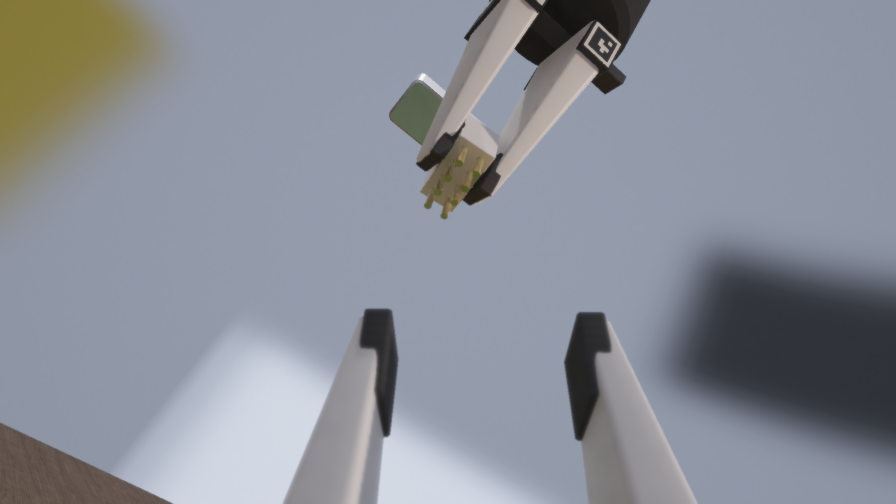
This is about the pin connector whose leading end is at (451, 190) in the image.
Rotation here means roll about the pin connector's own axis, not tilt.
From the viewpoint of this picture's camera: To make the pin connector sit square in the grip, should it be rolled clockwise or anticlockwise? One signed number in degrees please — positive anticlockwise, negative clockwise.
-5

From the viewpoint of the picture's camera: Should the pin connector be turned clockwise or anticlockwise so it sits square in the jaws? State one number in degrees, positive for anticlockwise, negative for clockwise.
-5

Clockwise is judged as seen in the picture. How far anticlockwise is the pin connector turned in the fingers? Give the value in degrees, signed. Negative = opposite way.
5
